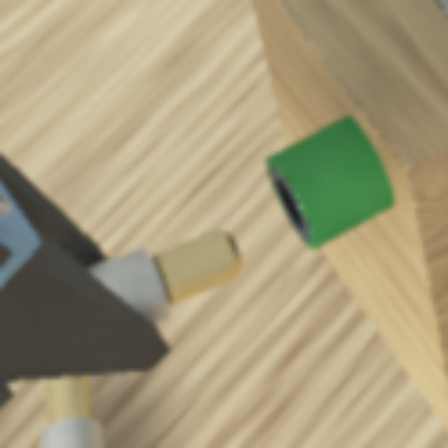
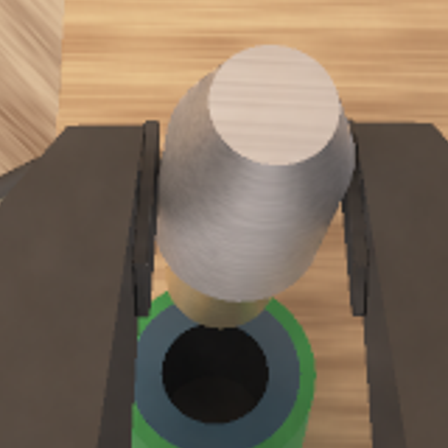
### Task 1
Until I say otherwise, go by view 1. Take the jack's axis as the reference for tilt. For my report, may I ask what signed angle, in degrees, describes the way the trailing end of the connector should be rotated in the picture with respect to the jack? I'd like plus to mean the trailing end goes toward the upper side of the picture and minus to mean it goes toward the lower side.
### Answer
-6°

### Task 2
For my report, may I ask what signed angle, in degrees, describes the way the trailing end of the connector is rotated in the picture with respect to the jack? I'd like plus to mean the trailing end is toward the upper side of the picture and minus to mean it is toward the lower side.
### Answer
+6°

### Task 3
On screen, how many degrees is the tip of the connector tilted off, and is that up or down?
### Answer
6°, down

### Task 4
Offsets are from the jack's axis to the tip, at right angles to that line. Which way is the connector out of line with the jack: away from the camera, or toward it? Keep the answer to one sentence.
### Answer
It is out of line away from the camera.

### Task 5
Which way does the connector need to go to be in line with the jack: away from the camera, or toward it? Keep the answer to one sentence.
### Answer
It needs to go toward the camera.

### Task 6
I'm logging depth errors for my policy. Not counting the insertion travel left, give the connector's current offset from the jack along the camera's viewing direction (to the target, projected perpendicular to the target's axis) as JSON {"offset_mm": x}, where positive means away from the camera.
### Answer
{"offset_mm": 3}

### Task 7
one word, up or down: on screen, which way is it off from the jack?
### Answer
down

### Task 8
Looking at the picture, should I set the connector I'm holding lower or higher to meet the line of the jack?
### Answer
higher
